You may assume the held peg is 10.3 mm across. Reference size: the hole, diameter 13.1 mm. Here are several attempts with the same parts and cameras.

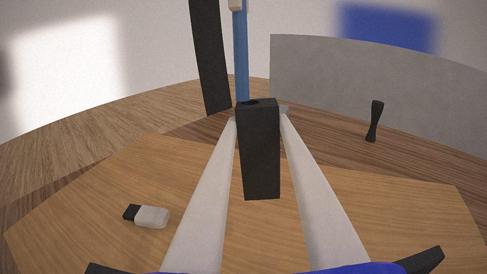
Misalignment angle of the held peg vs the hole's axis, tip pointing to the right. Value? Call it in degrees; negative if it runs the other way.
-3

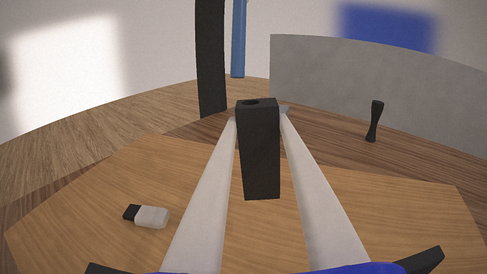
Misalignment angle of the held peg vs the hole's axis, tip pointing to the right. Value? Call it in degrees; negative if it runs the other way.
-7

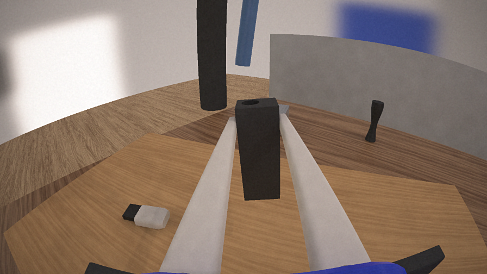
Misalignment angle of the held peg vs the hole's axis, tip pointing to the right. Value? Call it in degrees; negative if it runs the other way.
-12

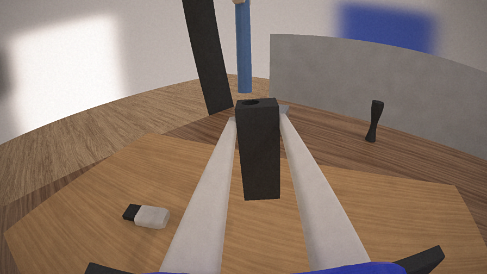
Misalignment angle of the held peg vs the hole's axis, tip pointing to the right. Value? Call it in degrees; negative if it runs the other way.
-3

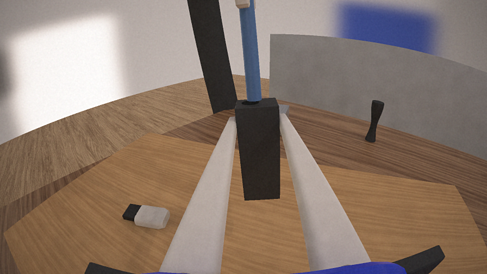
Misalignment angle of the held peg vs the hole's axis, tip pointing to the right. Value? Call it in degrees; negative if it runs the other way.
0

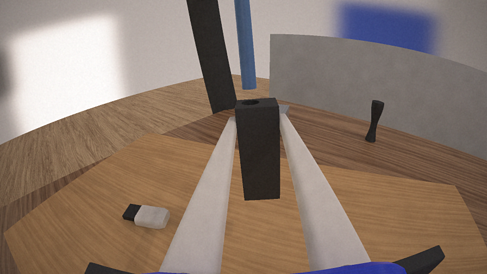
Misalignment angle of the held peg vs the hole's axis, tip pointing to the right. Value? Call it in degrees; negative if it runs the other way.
0
